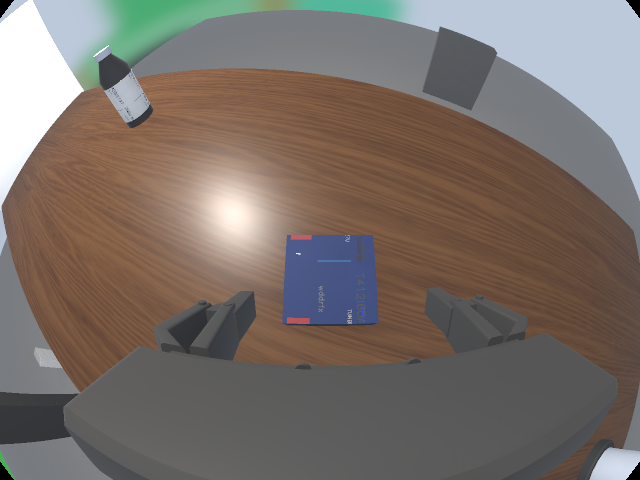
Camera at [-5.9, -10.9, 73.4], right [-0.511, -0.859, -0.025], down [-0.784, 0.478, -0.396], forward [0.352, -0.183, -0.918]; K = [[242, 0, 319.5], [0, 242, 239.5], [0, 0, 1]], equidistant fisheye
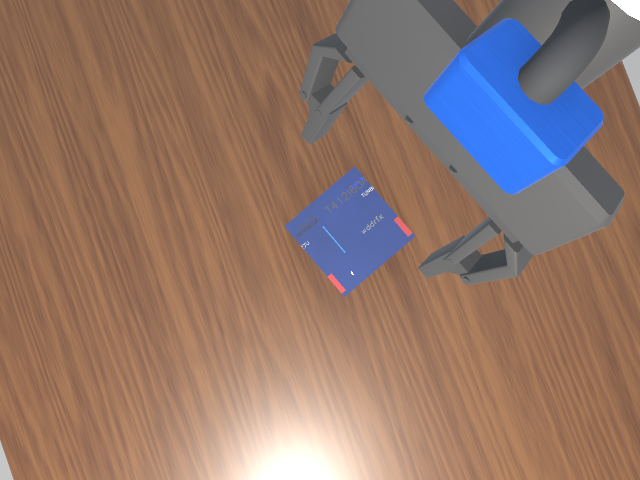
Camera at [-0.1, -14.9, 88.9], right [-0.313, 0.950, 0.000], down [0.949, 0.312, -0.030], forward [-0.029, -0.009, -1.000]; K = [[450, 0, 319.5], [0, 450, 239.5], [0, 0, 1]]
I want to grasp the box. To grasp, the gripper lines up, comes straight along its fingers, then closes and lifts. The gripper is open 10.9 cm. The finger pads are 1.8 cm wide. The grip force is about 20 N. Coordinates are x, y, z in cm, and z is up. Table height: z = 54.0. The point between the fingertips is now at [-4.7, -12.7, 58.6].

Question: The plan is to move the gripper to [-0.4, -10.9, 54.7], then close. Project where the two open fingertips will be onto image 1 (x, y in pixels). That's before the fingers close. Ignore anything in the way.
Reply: [227, 276] and [358, 277]

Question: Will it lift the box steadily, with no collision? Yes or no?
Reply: No

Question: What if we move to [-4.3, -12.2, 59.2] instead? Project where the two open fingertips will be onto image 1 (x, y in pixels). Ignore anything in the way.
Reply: [241, 302] and [419, 300]
